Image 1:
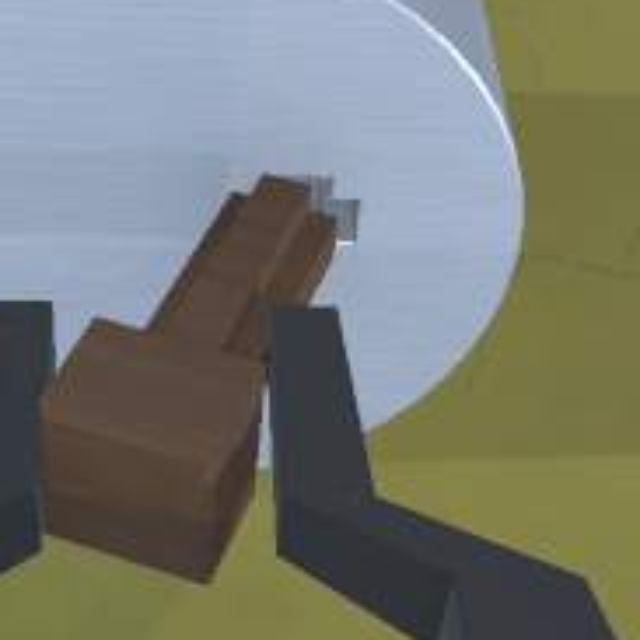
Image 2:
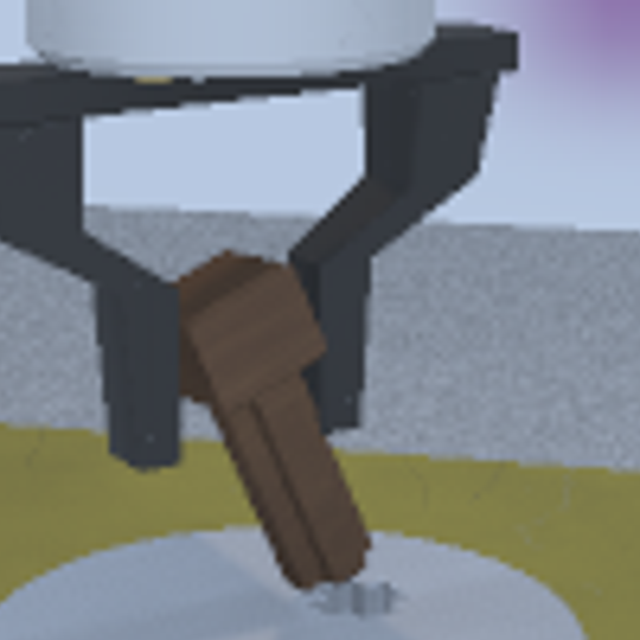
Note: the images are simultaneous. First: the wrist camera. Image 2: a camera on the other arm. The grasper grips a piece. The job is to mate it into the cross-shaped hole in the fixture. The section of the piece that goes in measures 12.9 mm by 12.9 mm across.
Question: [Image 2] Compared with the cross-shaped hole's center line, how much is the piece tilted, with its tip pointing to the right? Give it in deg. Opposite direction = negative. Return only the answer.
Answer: 21
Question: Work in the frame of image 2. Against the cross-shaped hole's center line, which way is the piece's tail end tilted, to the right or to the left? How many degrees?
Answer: 21° left
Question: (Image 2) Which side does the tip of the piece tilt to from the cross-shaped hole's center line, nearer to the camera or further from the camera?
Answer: Further
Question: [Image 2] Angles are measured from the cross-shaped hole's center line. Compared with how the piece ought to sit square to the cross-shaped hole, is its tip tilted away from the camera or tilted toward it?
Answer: Away from the camera
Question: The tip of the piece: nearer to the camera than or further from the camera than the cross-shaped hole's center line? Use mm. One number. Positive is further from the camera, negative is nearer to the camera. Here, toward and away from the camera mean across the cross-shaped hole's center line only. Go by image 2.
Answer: 1.8
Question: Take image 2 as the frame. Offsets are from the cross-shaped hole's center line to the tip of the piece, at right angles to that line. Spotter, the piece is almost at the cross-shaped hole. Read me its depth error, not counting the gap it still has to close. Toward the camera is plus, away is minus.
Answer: -1.8 mm
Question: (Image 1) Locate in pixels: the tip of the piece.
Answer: (285, 221)
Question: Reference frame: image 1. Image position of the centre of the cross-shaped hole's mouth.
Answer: (300, 221)
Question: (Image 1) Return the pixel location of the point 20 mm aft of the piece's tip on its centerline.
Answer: (226, 322)
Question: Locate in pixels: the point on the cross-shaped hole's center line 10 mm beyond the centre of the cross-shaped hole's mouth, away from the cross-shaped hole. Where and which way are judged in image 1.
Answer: (304, 278)
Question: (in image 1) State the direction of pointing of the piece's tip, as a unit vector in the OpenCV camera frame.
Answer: [0.37, -0.61, 0.70]
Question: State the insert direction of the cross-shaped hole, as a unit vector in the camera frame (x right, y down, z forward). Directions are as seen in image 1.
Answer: [0.01, -0.72, 0.69]
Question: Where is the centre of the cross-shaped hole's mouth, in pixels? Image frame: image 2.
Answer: (356, 597)
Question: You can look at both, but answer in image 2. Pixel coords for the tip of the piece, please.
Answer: (331, 568)
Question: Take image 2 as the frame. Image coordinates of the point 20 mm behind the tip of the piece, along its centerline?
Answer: (283, 456)
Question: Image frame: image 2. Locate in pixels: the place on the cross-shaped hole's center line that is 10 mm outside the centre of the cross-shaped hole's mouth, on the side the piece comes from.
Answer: (356, 535)
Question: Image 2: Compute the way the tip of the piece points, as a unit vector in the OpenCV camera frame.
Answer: [0.37, 0.86, 0.35]
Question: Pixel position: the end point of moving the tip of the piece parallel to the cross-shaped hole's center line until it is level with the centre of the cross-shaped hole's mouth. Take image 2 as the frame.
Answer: (331, 593)
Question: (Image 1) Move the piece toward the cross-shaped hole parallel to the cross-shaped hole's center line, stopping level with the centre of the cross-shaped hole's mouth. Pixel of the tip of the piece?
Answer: (283, 199)
